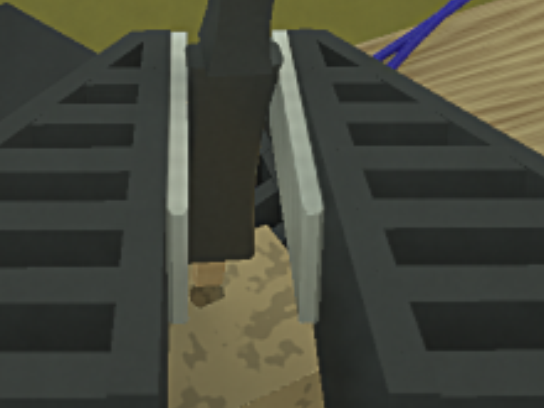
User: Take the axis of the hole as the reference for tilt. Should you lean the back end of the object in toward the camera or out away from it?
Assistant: away
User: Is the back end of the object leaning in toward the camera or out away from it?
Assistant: toward
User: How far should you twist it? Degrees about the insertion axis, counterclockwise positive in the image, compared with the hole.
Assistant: +18
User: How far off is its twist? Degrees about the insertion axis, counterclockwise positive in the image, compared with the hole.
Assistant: -18
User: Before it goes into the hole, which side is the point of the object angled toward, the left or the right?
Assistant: It's angled toward the left.
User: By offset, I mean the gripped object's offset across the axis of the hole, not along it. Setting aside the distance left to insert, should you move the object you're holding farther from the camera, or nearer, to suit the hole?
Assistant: Farther
